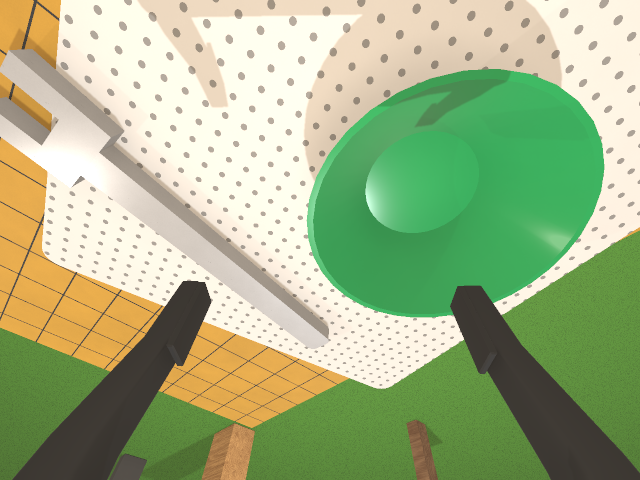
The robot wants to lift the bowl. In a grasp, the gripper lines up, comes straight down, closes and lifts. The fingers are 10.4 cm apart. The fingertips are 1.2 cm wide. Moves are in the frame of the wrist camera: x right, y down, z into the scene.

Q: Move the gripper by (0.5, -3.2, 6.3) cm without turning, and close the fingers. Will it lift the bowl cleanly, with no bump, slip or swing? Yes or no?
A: No

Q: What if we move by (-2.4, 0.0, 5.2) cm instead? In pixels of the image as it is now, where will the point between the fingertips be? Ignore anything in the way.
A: (286, 277)

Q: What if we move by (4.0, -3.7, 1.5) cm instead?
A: (411, 209)

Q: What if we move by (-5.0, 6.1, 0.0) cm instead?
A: (210, 437)

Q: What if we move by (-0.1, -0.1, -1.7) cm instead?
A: (327, 298)
